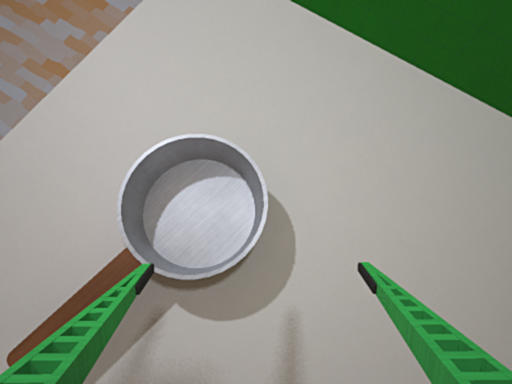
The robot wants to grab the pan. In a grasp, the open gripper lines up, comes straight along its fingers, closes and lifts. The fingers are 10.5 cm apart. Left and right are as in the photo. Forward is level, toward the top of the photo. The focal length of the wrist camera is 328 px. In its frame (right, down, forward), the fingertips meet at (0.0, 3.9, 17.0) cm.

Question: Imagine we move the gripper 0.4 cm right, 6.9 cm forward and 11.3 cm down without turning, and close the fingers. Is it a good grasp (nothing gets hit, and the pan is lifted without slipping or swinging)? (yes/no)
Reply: no

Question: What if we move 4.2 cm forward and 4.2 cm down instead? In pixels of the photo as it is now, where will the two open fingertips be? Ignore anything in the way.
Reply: (178, 208) and (333, 208)

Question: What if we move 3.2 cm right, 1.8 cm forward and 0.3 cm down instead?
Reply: (218, 234) and (411, 233)
